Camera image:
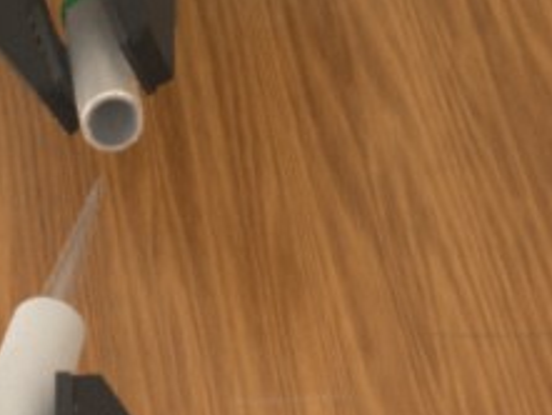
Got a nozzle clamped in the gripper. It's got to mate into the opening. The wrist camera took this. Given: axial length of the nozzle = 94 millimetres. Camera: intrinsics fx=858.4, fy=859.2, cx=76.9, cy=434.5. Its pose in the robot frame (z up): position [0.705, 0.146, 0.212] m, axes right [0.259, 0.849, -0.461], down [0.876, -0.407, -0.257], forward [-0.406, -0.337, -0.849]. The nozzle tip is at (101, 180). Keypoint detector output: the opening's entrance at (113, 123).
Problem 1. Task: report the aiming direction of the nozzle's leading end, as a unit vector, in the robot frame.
[-0.85, 0.26, -0.46]
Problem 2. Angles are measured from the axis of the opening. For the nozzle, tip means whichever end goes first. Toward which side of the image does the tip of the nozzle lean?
Right
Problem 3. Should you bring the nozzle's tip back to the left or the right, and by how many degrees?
The left, 17°
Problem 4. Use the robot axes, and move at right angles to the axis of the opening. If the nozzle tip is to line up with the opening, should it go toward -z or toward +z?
+z
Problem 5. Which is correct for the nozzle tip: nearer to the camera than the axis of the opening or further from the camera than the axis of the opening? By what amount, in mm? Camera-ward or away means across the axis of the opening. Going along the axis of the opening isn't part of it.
further, 11.2 mm
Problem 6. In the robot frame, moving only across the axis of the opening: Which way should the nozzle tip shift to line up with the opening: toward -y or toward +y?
+y
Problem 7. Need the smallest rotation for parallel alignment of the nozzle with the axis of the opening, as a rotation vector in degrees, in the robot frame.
[-5, 8, 14]
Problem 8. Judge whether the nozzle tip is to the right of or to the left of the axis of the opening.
left
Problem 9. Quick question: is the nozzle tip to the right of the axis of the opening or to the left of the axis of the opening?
left
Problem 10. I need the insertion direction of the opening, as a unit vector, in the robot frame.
[-0.94, 0.00, -0.34]
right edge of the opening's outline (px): (137, 117)
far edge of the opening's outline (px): (117, 145)
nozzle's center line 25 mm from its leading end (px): (75, 254)
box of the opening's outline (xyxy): [87, 98, 138, 146]
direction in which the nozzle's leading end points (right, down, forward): [0.21, -0.73, 0.65]
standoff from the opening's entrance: 0.4 mm
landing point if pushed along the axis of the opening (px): (100, 179)
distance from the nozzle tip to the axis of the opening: 12.2 mm
